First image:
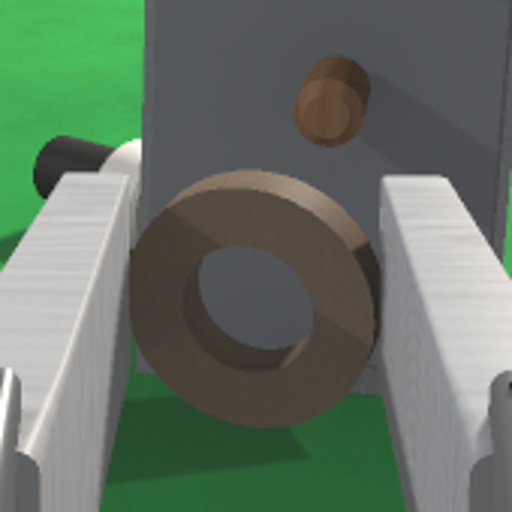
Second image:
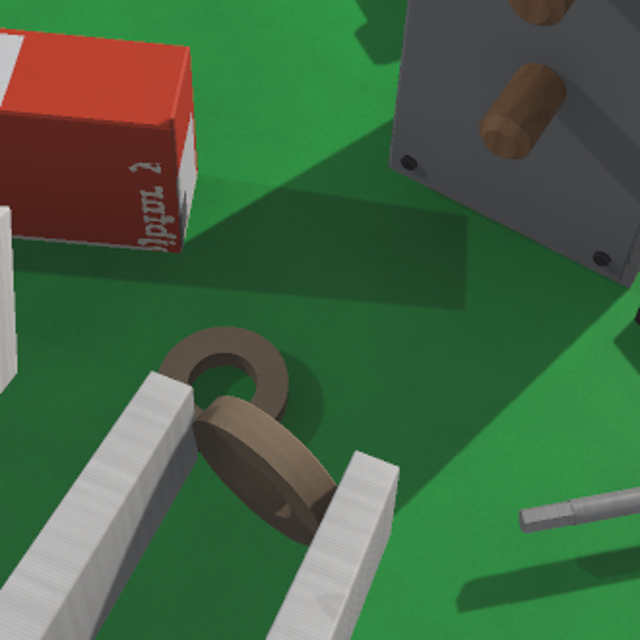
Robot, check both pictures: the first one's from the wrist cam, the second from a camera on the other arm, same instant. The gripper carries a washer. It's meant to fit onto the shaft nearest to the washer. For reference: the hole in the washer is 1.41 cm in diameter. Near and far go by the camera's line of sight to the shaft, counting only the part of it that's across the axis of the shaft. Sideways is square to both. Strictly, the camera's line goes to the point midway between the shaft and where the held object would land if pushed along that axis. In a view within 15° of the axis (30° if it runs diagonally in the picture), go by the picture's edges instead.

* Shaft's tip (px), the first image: (327,116)
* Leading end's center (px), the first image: (261,288)
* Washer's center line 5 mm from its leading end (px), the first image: (248,308)
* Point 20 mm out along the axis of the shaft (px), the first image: (313,152)
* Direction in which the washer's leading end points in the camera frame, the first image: [0.26, -0.28, 0.92]
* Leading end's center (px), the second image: (280,457)
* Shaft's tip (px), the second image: (500,144)
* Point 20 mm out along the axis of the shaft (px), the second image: (450,216)
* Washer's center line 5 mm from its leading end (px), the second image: (258,482)
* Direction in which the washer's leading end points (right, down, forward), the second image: [0.61, -0.61, 0.51]
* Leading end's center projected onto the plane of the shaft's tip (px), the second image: (501,139)
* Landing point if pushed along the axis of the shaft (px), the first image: (327,107)

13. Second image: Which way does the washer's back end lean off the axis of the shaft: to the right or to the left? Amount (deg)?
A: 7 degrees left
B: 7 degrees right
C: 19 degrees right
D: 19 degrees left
A

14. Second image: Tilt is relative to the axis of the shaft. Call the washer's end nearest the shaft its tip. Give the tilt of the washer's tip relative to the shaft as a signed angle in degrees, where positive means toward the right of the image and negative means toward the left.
+7°

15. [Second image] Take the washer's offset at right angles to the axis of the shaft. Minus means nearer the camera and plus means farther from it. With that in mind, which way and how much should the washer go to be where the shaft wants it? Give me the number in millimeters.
+1.4 mm

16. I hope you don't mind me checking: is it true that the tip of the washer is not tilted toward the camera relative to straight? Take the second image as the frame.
No

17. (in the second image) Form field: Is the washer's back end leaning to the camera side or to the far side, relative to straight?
The back end leans 5° to the far side.
